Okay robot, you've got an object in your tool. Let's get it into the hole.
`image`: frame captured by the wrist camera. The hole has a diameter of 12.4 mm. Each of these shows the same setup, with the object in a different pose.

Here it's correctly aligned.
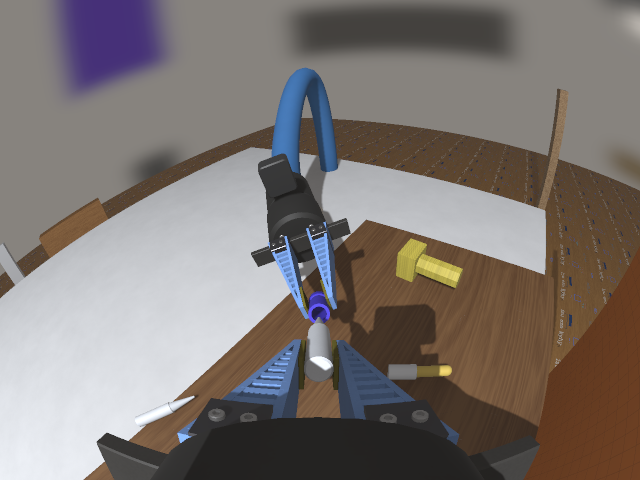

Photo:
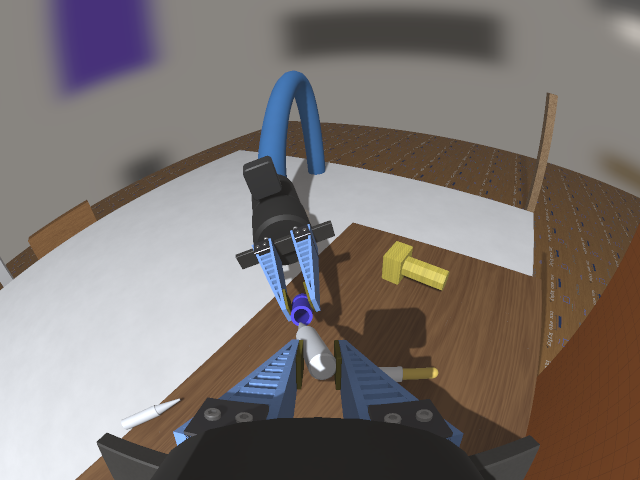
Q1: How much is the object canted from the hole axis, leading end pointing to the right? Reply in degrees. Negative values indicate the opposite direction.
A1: -8

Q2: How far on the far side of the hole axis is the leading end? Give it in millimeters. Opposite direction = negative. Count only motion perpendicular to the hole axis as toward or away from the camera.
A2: 3
